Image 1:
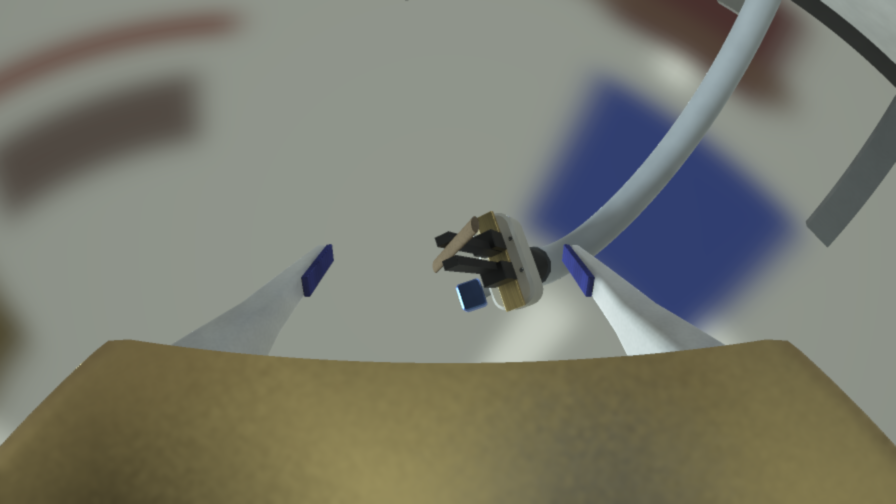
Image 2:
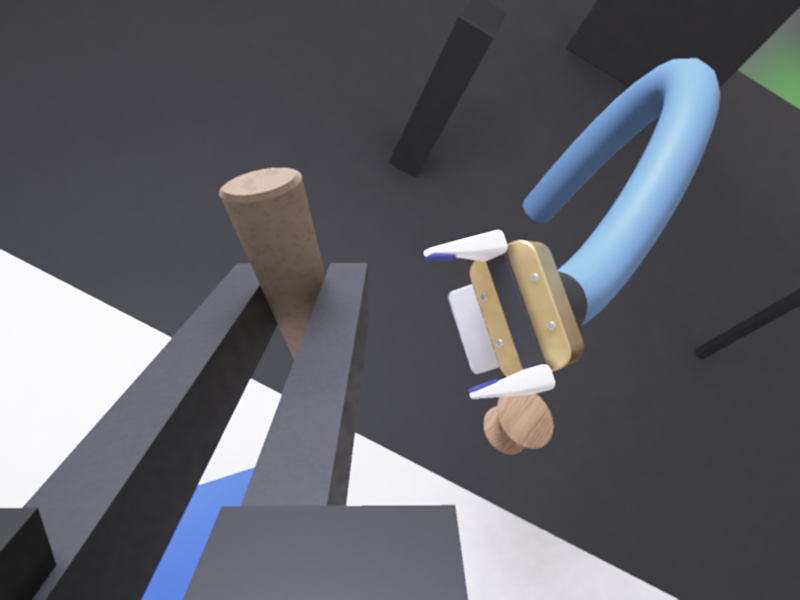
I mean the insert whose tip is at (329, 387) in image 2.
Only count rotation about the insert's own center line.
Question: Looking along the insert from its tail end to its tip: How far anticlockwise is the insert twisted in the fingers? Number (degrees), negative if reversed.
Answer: 17

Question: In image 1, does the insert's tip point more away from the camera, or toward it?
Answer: toward

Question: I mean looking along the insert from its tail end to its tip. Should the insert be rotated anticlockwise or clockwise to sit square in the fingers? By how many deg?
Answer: 17° clockwise

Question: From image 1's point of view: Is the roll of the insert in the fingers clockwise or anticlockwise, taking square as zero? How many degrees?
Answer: 17° clockwise

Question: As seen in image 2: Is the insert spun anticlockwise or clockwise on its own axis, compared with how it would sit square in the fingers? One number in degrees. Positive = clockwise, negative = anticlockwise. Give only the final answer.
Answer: -17
